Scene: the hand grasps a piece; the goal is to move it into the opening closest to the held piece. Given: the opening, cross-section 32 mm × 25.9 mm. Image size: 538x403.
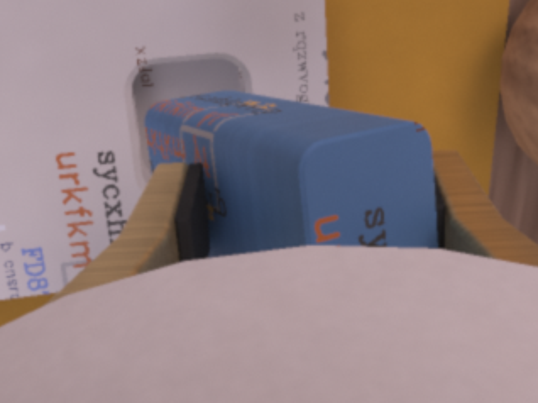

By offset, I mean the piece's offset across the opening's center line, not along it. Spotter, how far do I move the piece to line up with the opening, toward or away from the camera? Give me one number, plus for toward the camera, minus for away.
-2.6 mm

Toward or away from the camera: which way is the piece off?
Toward the camera

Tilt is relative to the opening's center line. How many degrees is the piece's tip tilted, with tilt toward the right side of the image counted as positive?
-20.0°
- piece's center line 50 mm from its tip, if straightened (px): [225, 281]
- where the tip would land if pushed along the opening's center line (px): [193, 118]
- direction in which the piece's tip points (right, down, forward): [-0.50, -0.13, 0.86]

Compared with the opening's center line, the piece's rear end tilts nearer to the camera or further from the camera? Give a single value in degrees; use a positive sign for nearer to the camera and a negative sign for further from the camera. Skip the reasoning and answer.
6.5

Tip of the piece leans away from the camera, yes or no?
Yes
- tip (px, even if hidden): [202, 163]
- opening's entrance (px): [193, 129]
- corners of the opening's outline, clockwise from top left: [128, 67], [243, 57], [253, 186], [144, 199]
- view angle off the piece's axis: 23.9°
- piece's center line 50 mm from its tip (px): [332, 213]
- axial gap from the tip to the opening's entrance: 31.2 mm
